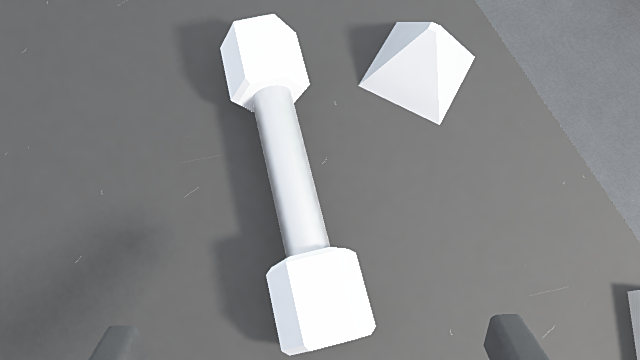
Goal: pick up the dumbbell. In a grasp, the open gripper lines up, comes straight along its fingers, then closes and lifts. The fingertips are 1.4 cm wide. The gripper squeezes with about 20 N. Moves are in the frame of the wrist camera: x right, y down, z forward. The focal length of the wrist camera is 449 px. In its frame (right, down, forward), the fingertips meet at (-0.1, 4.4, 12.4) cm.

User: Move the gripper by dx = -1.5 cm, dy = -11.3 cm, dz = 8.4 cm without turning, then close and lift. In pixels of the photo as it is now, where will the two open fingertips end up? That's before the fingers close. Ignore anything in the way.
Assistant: (181, 32) and (386, 28)

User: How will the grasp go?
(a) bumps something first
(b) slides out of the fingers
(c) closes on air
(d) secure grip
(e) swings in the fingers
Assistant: c

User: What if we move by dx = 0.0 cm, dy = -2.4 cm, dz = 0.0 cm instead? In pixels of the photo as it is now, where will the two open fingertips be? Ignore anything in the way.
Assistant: (143, 254) and (486, 245)

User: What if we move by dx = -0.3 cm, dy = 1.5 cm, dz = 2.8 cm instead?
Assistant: (166, 356) and (446, 348)

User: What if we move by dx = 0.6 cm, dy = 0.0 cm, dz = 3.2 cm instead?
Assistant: (196, 309) and (469, 301)

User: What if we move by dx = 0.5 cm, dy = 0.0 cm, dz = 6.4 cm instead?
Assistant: (214, 287) and (441, 281)

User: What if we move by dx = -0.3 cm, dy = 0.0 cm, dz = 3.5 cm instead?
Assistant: (174, 306) and (442, 298)

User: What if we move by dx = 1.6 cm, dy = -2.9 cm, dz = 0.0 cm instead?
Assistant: (202, 237) and (544, 228)
